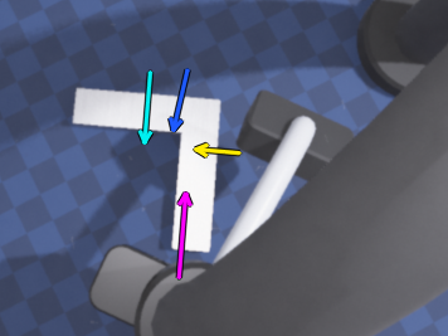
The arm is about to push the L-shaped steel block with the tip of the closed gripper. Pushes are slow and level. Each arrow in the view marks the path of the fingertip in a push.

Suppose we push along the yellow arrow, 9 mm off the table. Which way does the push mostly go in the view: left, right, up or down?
left

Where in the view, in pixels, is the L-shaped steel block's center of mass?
[168, 147]

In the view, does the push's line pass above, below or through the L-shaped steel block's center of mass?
Through it

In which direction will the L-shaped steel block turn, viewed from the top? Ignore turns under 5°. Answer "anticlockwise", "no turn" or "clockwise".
no turn
